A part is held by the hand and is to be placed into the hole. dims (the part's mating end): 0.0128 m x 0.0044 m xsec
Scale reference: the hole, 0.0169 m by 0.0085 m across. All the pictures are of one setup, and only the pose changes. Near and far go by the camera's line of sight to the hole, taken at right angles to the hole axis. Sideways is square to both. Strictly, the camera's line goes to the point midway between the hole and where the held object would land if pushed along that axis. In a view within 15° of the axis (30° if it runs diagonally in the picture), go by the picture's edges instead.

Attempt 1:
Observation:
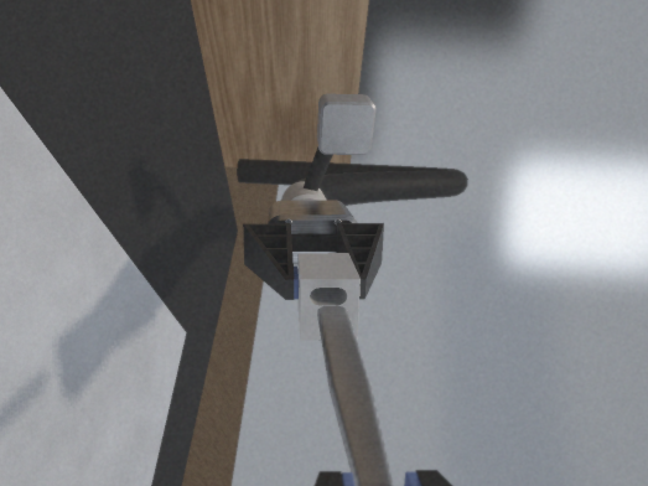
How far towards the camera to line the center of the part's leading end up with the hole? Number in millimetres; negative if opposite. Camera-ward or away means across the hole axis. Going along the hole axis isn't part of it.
0

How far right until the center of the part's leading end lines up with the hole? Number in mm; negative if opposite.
0

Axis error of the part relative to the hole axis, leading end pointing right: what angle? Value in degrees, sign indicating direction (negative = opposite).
0
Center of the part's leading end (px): (331, 308)
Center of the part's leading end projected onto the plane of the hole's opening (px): (328, 296)

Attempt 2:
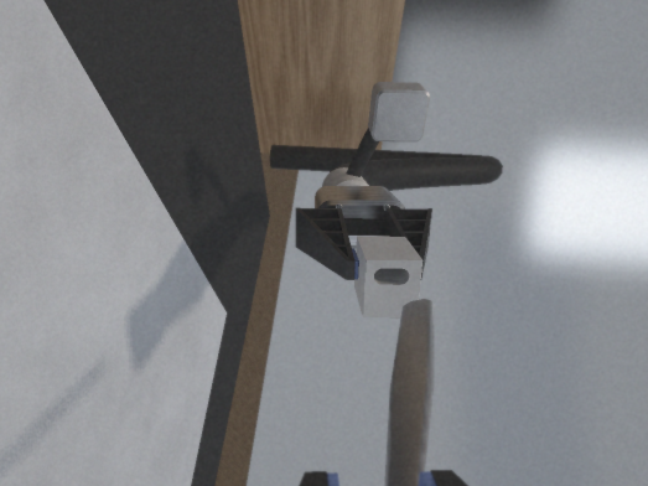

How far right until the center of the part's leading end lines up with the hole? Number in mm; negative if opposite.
-5

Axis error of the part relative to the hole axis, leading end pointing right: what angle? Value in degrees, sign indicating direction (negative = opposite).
15
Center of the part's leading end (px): (418, 302)
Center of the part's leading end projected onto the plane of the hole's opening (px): (402, 274)

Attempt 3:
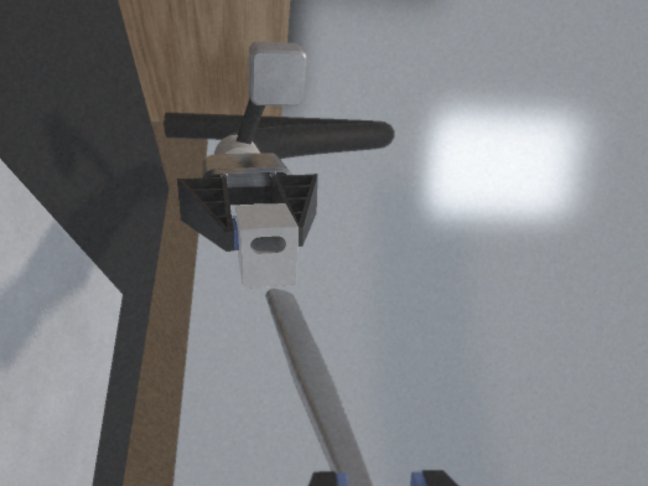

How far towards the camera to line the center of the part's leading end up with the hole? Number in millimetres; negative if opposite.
9

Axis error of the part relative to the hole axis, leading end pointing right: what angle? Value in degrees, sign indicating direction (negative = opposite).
-2
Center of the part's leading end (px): (278, 292)
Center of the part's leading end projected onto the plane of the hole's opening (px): (269, 262)

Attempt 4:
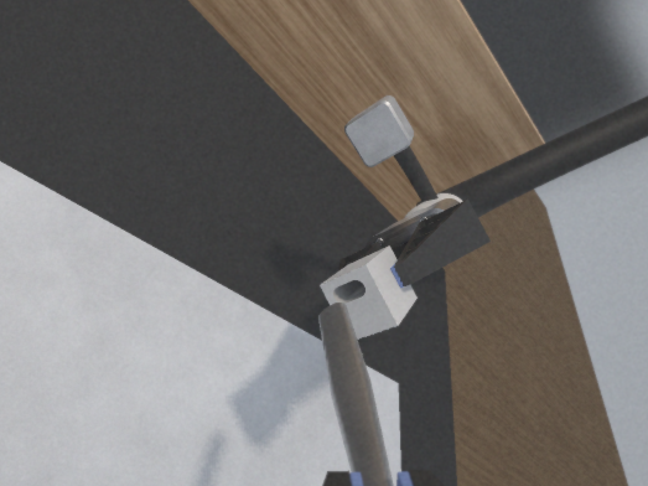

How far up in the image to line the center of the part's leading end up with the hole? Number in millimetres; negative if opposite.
1

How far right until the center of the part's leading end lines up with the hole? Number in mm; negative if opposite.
0

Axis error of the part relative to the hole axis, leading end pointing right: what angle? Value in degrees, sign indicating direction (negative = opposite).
-30
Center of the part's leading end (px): (331, 308)
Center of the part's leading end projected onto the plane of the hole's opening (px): (348, 293)

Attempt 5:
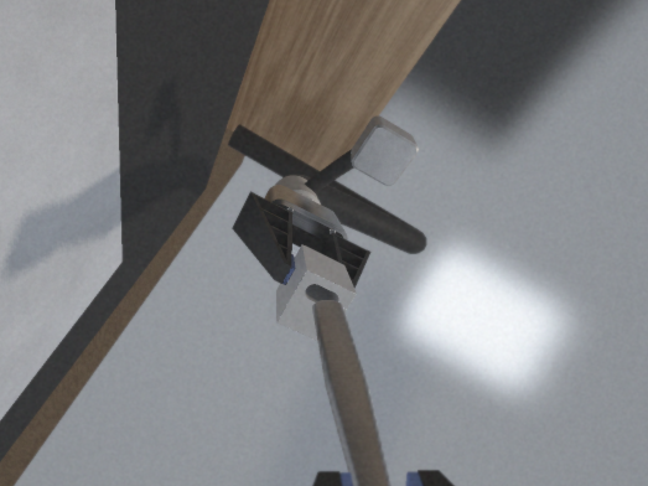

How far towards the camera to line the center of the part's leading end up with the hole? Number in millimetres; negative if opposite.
-6

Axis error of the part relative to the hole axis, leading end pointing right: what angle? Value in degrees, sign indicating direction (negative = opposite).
0
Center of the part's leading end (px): (326, 303)
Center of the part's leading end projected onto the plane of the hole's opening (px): (321, 284)

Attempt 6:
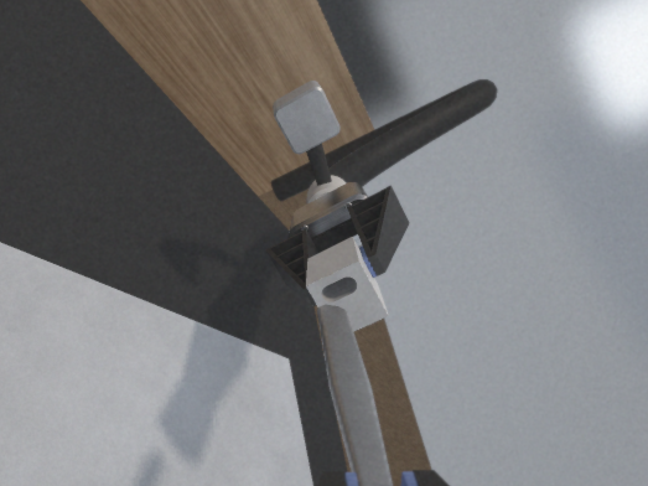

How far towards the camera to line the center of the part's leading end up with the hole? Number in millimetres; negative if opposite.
2

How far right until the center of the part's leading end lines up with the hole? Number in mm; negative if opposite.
4

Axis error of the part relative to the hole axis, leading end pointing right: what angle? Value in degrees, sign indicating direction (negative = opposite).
-4
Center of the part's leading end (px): (331, 308)
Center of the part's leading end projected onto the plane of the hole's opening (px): (330, 294)

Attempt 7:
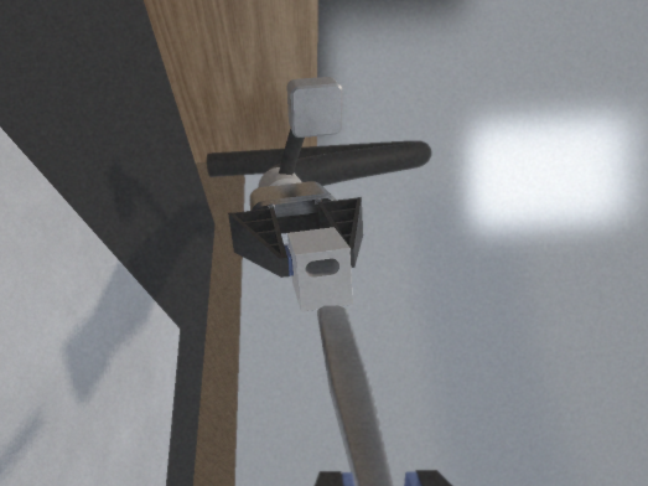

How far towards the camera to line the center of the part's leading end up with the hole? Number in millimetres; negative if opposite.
6

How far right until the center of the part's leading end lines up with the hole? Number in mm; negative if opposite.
4

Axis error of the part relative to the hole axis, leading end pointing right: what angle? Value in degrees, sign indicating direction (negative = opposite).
5
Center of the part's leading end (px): (331, 308)
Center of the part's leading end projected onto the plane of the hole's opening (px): (319, 281)

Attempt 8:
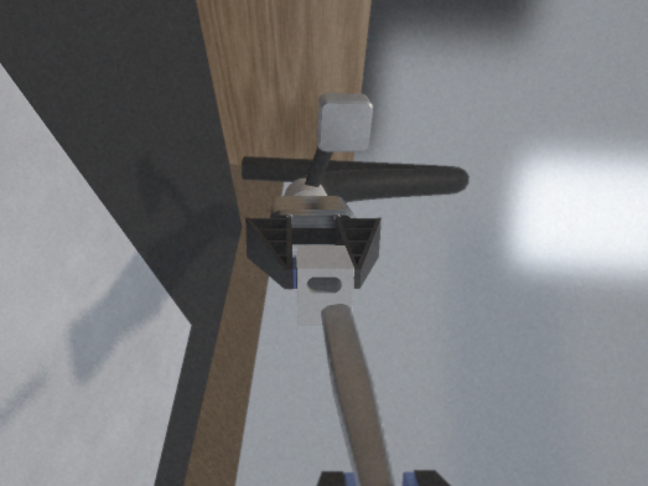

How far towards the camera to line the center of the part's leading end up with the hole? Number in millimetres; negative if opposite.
1

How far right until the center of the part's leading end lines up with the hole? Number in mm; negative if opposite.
-3

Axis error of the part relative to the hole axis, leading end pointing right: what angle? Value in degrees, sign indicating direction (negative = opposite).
0
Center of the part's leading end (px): (335, 307)
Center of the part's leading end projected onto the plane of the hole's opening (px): (330, 285)
